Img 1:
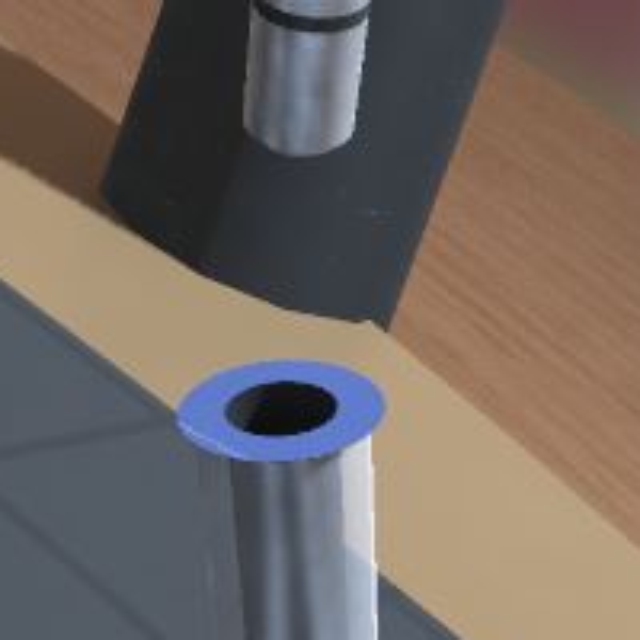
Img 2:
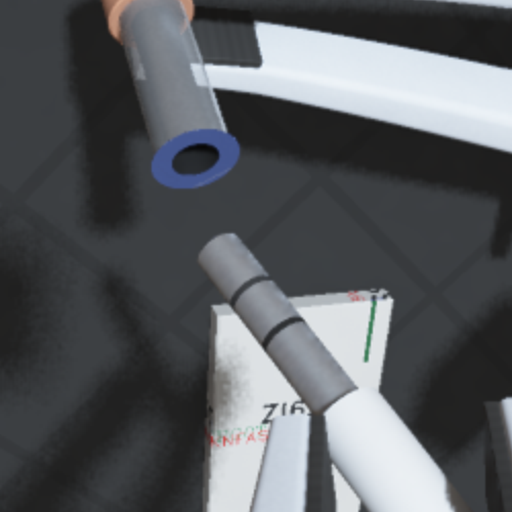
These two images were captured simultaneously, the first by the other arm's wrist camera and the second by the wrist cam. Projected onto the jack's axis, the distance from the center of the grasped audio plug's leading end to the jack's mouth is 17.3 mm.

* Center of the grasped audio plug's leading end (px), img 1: (296, 134)
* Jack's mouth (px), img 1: (281, 408)
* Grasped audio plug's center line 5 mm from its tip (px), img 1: (304, 63)
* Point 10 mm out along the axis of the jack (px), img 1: (270, 262)
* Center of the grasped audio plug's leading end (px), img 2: (214, 246)
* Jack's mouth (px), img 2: (195, 159)
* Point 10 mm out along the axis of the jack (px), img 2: (212, 213)
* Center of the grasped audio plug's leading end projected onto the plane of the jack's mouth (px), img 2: (185, 150)
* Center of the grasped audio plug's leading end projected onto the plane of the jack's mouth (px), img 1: (313, 391)

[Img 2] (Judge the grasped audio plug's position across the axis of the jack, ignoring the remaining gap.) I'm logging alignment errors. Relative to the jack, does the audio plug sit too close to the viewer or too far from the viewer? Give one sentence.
It sits too close to the viewer.

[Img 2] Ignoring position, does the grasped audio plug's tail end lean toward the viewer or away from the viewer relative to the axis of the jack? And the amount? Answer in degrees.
Toward, 1 degree

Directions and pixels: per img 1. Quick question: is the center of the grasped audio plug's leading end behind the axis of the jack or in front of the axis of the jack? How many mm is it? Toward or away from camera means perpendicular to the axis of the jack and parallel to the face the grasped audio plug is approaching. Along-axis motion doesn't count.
Behind, 2.0 mm

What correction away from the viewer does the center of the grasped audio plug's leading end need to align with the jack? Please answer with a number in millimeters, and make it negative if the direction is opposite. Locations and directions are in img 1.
-2.0
